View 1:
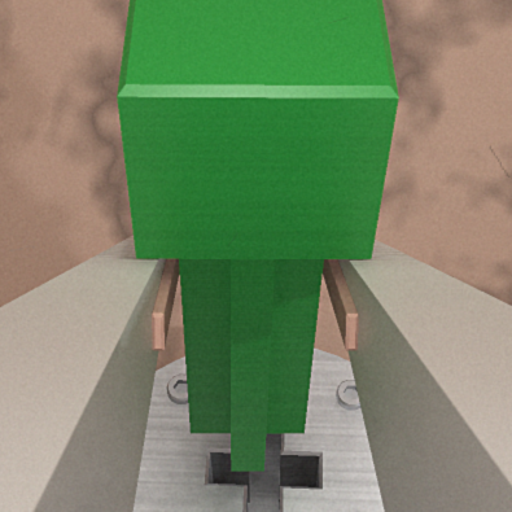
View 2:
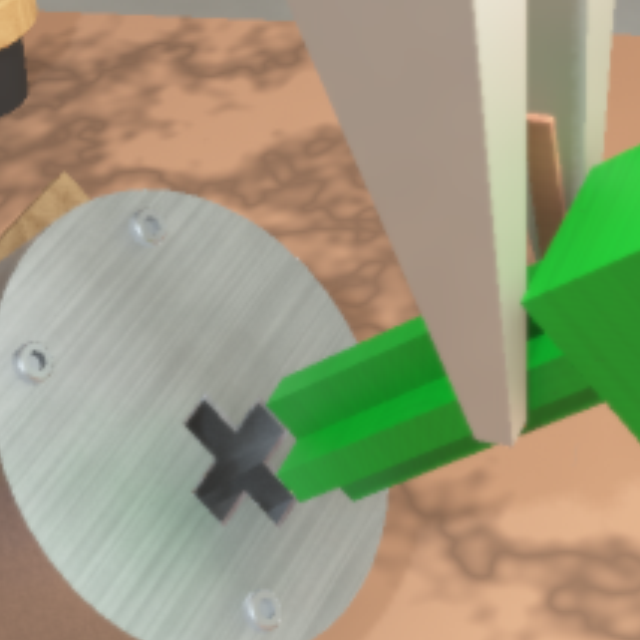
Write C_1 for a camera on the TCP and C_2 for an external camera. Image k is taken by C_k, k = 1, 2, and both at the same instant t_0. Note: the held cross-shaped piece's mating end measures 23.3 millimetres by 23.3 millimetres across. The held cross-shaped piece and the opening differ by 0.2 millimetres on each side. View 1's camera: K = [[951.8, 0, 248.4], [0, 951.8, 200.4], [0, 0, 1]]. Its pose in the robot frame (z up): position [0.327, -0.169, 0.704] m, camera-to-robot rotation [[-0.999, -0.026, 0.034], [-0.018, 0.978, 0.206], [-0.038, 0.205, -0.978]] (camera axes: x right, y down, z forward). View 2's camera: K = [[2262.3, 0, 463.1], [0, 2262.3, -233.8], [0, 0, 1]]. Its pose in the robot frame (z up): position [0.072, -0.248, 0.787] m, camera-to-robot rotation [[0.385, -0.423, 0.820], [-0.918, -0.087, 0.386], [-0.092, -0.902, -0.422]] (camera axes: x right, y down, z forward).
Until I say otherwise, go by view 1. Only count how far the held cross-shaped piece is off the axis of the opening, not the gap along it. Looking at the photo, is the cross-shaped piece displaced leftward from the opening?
Yes
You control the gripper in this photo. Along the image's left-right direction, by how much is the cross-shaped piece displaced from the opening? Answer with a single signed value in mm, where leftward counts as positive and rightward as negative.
+3 mm
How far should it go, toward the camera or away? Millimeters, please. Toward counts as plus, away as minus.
+5 mm
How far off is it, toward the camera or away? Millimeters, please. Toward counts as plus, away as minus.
-5 mm
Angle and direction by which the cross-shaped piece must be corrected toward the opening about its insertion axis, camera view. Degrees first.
3° clockwise
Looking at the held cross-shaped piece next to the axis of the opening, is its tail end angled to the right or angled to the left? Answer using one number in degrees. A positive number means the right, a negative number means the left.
1
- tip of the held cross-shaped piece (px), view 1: (247, 418)
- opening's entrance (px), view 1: (264, 468)
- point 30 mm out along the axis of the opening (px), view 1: (264, 405)
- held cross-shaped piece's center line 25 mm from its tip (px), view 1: (248, 351)
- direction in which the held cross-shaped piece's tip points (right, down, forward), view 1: [-0.01, 0.68, 0.74]
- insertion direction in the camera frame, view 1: [0.01, 0.62, 0.79]
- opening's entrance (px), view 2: (242, 460)
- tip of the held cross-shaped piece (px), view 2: (317, 440)
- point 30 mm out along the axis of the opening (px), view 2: (348, 398)
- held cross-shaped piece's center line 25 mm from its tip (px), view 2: (415, 398)
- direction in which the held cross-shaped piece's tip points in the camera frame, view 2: [-0.68, 0.45, 0.58]
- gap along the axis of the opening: 13 mm
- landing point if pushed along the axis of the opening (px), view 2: (270, 466)
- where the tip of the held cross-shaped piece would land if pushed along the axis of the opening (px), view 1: (248, 445)
